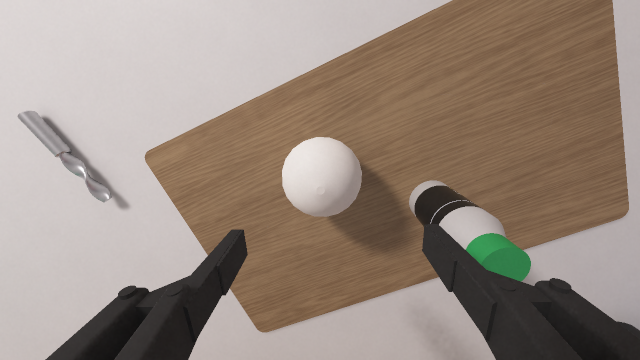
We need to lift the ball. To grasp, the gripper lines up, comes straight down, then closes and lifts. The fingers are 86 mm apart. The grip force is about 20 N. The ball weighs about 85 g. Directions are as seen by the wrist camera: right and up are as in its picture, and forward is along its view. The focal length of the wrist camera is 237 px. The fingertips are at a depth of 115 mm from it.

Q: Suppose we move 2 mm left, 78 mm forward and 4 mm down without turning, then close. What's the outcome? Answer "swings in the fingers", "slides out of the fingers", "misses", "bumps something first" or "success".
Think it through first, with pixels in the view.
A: Open fingertips: (273, 222) and (378, 219)
Their height above the table: 43 mm
Way in: clear.
The fingers overlap it by 6 mm from their tips.
They meet a corner or a slope.
That's too steep for friction to hold.
Answer: slides out of the fingers

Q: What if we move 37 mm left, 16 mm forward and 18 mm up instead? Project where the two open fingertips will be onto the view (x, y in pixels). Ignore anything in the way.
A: (189, 203) and (343, 197)

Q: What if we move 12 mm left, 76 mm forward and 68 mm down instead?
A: (260, 301) and (366, 299)
